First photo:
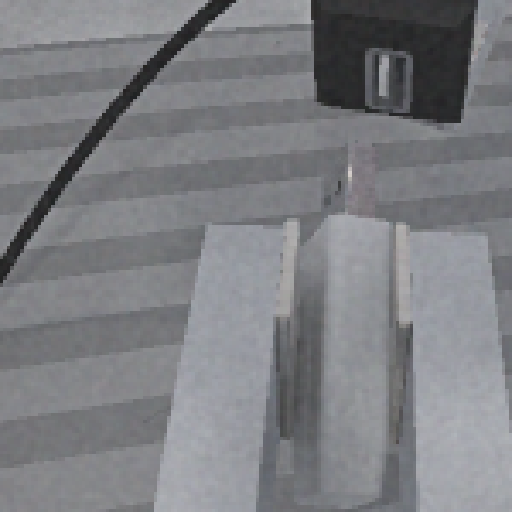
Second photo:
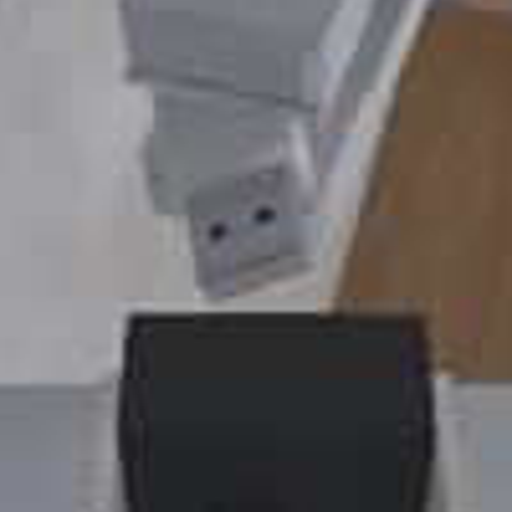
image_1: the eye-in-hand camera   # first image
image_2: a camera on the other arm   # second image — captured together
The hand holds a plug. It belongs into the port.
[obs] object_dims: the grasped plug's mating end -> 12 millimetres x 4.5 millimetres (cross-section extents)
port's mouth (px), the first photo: (388, 81)
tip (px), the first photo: (349, 160)
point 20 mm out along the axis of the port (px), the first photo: (365, 184)
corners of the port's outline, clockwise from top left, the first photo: (373, 52), (405, 56), (403, 108), (372, 104)
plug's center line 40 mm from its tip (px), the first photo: (339, 430)
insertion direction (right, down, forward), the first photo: [0.19, -0.85, 0.49]
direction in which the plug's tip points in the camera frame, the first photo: [0.03, -0.93, 0.36]
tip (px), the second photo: (256, 277)
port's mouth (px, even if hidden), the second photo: (248, 379)
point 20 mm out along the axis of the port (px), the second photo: (250, 235)
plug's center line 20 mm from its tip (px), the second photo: (231, 135)
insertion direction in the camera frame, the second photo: [0.00, 0.79, -0.61]
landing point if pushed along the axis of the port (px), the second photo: (255, 398)
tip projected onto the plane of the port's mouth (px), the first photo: (369, 75)
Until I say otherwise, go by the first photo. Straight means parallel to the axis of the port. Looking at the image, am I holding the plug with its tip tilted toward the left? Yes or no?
Yes
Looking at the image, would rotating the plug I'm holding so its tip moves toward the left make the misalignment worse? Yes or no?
Yes
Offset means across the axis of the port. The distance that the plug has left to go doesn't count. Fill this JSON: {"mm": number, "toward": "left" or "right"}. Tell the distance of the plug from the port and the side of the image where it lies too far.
{"mm": 3.0, "toward": "left"}
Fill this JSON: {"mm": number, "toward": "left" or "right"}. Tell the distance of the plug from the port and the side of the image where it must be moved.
{"mm": 3.0, "toward": "right"}
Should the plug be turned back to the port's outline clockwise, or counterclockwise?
counterclockwise
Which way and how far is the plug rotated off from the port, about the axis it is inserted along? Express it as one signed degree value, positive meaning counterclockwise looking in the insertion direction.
-21°
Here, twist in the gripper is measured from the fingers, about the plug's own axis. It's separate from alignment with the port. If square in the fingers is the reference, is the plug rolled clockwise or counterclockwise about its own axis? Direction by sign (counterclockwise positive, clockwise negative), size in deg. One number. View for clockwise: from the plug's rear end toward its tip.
-19
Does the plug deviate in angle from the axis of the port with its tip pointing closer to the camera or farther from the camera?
closer
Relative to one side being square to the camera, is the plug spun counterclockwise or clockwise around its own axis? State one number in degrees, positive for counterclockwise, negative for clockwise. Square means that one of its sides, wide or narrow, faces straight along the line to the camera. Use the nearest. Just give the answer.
-19
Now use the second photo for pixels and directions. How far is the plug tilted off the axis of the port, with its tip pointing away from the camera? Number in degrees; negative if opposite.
9
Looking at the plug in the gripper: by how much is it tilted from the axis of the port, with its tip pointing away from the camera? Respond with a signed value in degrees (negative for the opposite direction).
9
